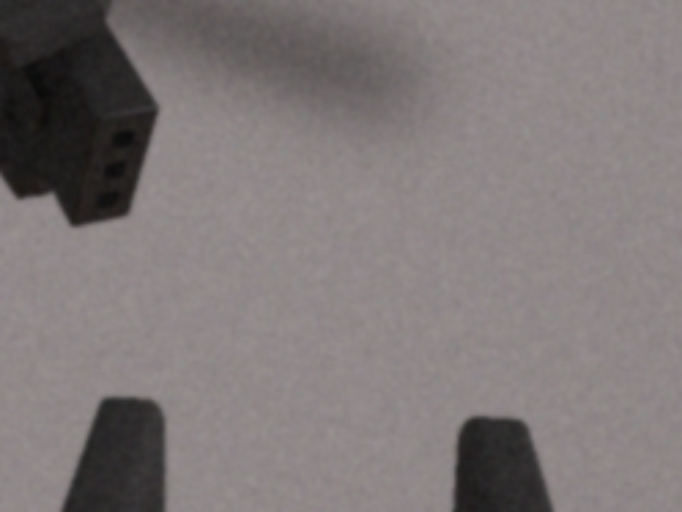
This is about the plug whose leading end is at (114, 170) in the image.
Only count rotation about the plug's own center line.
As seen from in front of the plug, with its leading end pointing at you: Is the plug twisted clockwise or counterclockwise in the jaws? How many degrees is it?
Clockwise, 16 deg
